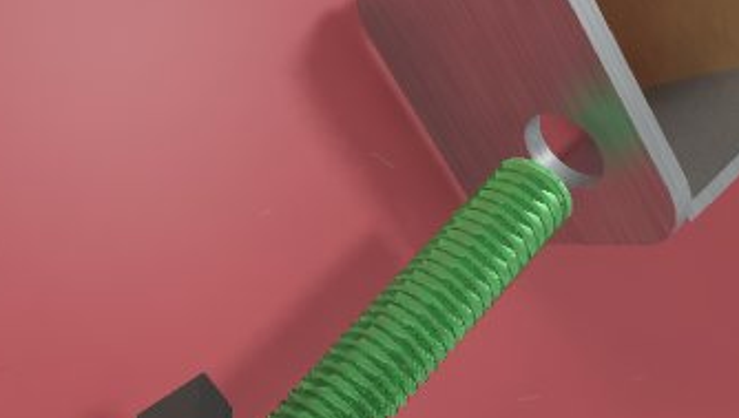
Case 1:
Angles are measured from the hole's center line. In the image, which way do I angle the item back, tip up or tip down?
Tip down
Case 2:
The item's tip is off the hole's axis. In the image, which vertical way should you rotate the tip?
Down
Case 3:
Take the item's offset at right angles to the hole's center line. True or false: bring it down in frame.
False
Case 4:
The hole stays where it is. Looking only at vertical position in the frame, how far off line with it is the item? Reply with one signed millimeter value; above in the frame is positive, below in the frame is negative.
-1.6 mm
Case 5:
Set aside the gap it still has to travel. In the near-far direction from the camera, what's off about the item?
It's too far from the camera.
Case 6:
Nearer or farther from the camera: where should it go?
nearer
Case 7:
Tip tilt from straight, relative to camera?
2° away from the camera.
